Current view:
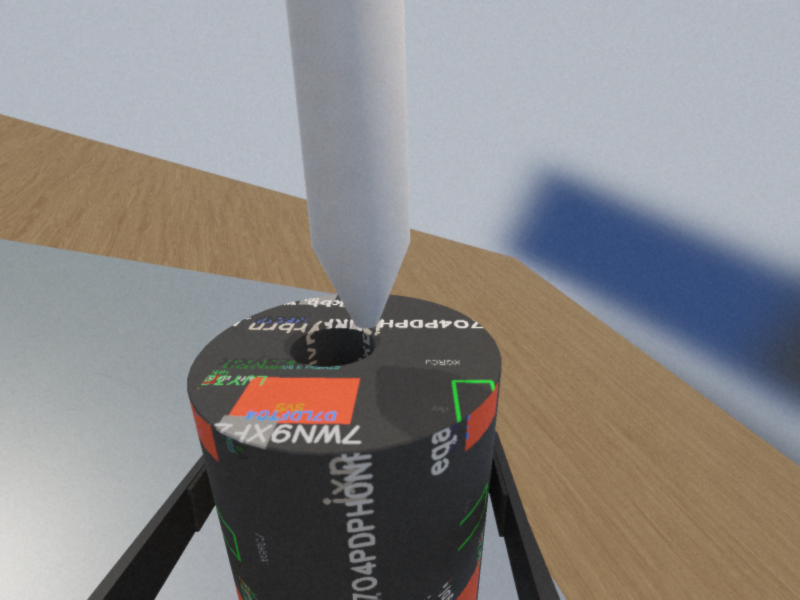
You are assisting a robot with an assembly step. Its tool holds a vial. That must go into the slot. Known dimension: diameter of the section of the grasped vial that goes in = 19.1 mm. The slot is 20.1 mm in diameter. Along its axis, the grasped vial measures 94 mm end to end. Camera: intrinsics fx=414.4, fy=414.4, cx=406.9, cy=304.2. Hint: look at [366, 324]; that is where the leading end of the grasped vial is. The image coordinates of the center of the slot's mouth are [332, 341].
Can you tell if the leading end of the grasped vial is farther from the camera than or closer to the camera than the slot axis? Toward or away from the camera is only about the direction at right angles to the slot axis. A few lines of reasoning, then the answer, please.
Leading end at [366, 324], slot at [332, 341]
Gap along the axis ≈ 8.7 mm
Pushed straight in, it lands at [368, 360]
Its miss has a component of 20.8 px closer to the camera
Scale that way ≈ 2.15 px/mm
Offset = 20.8 / 2.15 = 9.7 mm
=> closer

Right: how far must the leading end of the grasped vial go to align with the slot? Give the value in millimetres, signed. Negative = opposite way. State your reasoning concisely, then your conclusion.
Leading end at [366, 324], slot at [332, 341]
Gap along the axis ≈ 8.7 mm
Pushed straight in, it lands at [368, 360]
Its miss has a component of 34.0 px right
Scale that way ≈ 4.45 px/mm
Offset = 34.0 / 4.45 = 7.6 mm
=> -7.6

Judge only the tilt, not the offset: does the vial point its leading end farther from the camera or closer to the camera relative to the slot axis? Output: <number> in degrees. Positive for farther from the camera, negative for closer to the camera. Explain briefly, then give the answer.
If it were straight, the vial would be seen about 64° from end-on
It's seen about 68° from end-on
Its back end leans 68 - 64 = 4° farther from the camera, so its leading end points closer to the camera
=> -4

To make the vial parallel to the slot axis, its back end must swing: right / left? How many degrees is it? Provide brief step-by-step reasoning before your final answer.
Leading end at [366, 324]
50 mm back along its center line: [348, 49]
If it were straight, that would be at [355, 46]
The difference has a component of 5.8 px left
At about 6.09 px/mm, that's 5.8 / 6.09 = 1.0 mm
Its back end leans asin(1.0 / 50) = 1° that way, so its leading end points right
=> right, 1 deg
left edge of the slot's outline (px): [289, 345]
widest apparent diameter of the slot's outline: 86 px
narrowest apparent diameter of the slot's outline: 40 px
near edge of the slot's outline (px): [332, 363]
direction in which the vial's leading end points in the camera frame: [0.03, 0.94, 0.34]
